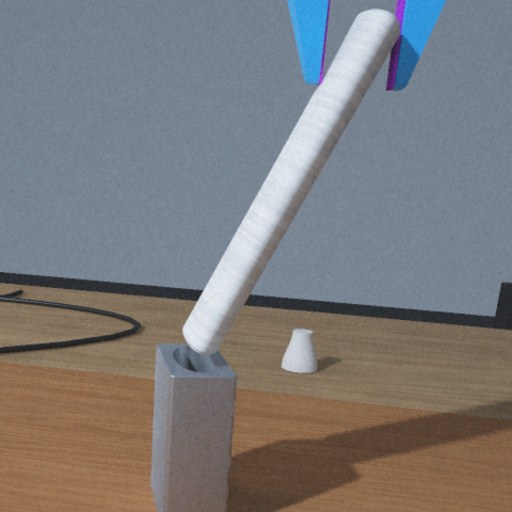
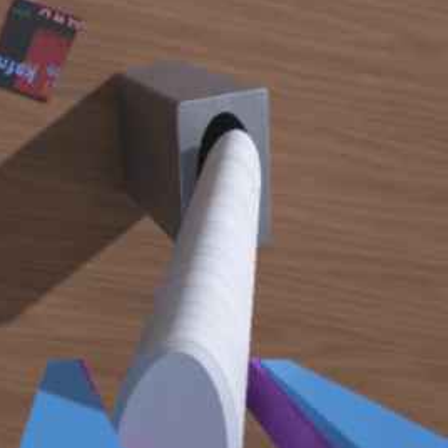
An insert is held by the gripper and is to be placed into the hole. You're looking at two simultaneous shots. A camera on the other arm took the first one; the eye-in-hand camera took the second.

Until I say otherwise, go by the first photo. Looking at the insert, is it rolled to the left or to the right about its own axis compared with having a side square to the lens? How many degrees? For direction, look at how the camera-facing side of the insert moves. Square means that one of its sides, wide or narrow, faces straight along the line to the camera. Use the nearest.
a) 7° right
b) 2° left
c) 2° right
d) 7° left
a
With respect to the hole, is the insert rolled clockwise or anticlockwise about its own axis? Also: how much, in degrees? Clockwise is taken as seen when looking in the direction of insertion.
Clockwise, 10°
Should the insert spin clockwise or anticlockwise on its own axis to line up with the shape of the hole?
Anticlockwise
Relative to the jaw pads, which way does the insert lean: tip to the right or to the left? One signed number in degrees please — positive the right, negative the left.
-26
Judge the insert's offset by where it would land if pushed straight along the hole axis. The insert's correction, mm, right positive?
-1.2 mm
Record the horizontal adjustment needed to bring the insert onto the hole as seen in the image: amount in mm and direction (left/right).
1.2 mm left
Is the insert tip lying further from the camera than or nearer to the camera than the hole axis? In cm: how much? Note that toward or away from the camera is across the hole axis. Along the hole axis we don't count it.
Further, 0.33 cm
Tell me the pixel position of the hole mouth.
(194, 358)
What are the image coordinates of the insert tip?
(198, 341)
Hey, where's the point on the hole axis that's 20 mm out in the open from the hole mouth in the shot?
(197, 305)
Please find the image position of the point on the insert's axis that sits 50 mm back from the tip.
(266, 221)
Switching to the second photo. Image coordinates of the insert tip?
(228, 194)
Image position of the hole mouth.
(225, 176)
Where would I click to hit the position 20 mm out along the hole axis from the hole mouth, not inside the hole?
(259, 198)
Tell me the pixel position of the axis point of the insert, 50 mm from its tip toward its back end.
(214, 259)
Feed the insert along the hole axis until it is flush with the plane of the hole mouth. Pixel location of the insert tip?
(219, 188)
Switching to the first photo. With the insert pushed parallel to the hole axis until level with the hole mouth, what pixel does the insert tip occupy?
(197, 356)
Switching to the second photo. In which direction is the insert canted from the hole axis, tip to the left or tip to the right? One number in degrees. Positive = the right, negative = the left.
+26
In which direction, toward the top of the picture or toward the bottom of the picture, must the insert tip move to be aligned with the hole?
Up
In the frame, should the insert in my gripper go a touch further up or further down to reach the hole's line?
up
